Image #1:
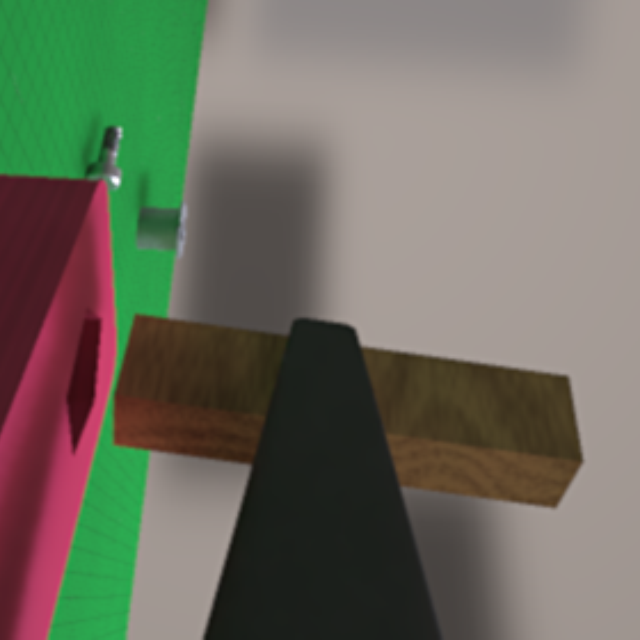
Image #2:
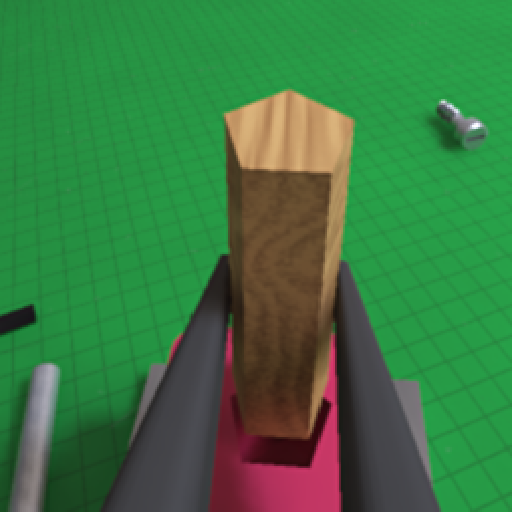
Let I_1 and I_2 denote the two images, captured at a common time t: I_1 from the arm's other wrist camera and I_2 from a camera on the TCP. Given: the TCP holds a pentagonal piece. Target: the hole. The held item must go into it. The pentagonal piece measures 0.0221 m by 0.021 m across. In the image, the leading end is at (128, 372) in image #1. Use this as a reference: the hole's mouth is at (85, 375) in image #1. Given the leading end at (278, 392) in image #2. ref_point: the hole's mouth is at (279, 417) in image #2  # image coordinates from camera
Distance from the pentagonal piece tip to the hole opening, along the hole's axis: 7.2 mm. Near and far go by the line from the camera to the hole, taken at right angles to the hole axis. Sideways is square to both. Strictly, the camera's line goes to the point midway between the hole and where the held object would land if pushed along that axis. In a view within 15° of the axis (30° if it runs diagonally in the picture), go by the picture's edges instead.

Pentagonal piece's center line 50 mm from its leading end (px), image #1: (408, 412)
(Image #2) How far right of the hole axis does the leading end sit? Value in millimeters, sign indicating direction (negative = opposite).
0.2
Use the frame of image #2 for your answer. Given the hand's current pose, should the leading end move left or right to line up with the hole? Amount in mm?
Left, 0.2 mm
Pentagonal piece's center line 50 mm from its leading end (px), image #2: (284, 240)
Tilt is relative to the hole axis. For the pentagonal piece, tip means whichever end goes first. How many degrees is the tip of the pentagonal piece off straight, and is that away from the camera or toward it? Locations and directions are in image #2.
4.4°, away from the camera
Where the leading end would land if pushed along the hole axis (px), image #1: (87, 370)
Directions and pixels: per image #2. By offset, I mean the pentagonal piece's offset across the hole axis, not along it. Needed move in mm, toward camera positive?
1.0 mm
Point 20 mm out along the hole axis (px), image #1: (200, 380)
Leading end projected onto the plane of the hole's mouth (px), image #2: (279, 412)
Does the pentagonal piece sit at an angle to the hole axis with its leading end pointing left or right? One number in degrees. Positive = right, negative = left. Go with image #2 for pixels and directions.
-2.7
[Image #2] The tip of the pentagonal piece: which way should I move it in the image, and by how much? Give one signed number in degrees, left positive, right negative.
-2.7°
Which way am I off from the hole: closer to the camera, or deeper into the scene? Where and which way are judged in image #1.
Deeper into the scene.
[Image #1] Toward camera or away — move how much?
0.7 mm toward the camera.
